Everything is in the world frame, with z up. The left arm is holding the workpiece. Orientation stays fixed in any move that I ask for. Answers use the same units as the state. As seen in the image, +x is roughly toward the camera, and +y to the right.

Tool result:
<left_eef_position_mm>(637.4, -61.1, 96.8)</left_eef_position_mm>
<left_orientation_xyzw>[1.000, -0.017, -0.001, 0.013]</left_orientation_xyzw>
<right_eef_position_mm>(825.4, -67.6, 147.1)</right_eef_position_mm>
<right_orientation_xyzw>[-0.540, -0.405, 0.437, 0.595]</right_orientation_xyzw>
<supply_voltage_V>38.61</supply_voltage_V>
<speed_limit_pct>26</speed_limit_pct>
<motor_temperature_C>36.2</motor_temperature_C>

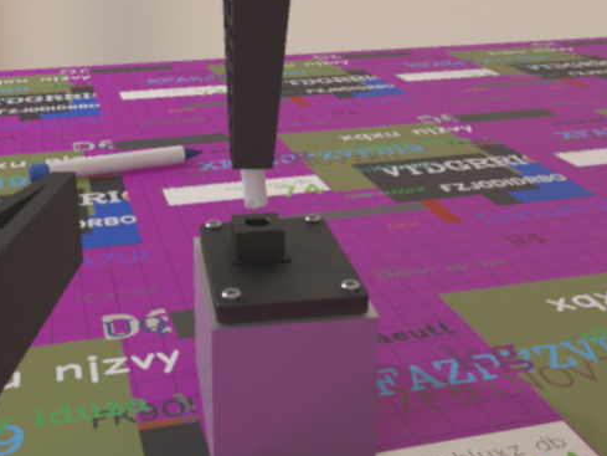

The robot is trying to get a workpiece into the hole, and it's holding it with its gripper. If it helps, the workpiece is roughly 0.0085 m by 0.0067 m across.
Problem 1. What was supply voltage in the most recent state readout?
38.61 V
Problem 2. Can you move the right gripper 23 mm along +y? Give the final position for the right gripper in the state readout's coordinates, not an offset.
(825.4, -44.6, 147.1)
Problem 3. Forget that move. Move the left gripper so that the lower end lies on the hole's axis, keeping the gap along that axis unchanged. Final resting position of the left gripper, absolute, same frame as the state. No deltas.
(636.6, -60.9, 96.8)
